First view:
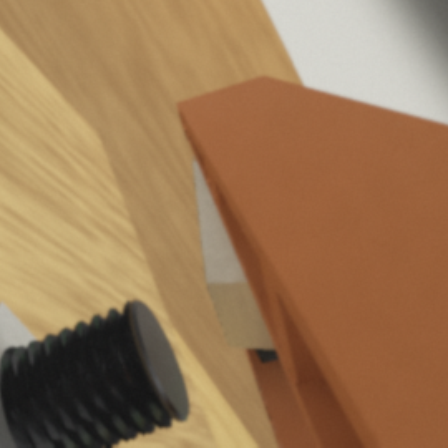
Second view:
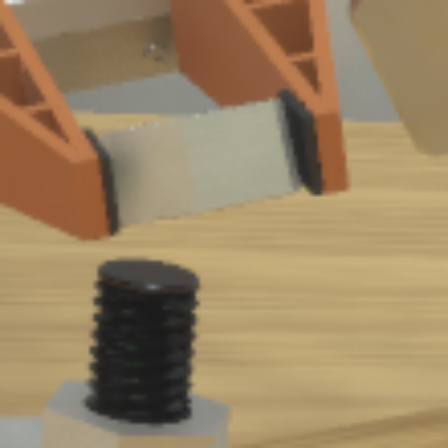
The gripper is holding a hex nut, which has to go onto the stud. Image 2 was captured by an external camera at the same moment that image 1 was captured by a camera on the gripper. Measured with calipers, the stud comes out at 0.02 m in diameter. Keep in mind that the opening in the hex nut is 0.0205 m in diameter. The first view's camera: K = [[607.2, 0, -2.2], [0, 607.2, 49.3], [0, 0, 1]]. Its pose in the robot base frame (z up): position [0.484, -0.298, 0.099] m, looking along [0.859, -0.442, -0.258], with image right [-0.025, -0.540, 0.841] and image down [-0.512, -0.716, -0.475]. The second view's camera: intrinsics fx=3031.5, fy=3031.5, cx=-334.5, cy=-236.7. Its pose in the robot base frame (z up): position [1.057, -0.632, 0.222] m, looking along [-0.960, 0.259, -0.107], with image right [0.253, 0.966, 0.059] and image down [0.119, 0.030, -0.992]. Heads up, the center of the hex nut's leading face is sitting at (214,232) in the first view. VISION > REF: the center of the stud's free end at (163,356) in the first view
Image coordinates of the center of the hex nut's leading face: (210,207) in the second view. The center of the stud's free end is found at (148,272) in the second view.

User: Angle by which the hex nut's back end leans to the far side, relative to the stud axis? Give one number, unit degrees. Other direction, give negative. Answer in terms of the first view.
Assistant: -2

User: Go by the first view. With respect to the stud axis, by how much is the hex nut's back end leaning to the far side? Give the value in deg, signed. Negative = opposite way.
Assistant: -2

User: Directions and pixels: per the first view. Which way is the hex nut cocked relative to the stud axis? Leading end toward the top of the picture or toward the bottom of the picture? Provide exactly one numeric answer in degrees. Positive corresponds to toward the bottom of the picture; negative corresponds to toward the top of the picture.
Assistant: -20

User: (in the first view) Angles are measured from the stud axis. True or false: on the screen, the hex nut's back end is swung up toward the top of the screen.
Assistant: False

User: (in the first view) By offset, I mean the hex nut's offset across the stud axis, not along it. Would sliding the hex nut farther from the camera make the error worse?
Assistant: Yes

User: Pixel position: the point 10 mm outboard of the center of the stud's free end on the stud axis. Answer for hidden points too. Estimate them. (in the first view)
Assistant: (218,334)

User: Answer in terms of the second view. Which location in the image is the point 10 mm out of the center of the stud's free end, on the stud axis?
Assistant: (152,220)

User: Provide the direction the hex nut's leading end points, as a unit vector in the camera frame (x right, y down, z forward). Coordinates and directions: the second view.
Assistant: [0.19, 0.97, -0.14]

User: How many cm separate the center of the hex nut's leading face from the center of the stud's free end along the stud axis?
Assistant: 1.6 cm

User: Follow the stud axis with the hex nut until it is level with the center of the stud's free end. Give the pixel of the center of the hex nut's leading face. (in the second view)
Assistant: (203,294)

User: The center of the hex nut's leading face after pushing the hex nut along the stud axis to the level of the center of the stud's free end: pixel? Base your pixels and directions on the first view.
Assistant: (132,267)

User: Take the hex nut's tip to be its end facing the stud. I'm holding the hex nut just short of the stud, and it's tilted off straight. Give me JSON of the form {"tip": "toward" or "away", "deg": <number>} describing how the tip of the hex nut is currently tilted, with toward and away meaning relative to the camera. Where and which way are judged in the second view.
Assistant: {"tip": "toward", "deg": 12}

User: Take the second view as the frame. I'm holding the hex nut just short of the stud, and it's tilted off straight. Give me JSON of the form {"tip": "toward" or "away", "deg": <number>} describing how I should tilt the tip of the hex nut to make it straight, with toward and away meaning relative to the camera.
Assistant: {"tip": "away", "deg": 12}
